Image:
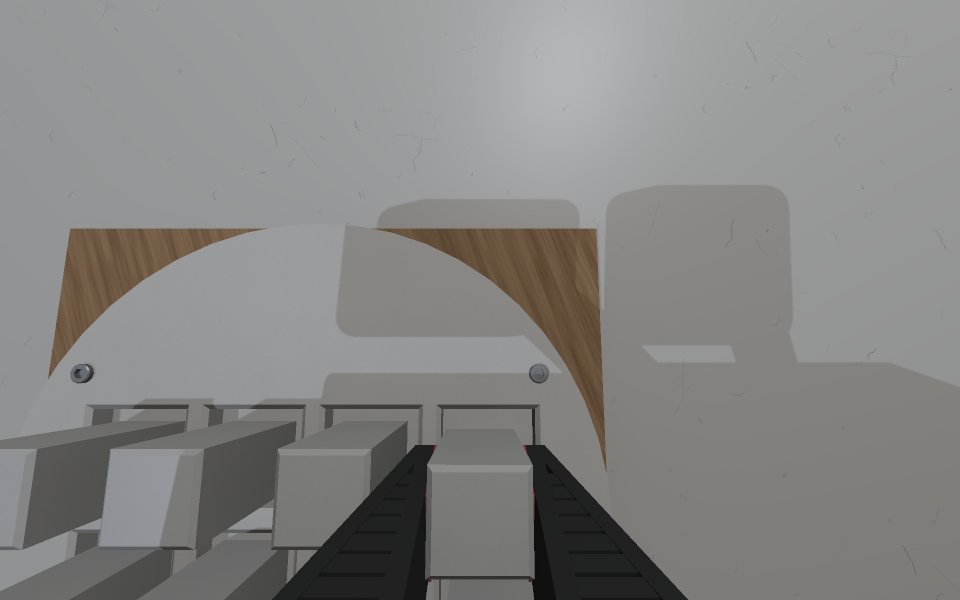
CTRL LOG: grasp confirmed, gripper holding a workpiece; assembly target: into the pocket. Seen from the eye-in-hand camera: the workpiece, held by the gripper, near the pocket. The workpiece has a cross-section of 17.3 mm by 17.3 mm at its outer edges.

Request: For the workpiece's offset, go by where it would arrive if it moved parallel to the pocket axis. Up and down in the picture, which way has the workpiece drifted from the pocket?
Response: Down
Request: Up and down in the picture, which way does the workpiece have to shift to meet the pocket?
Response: Up
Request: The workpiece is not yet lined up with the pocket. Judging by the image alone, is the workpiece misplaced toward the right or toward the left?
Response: Toward the left
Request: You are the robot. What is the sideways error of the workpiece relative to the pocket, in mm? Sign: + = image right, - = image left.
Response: -2.1 mm
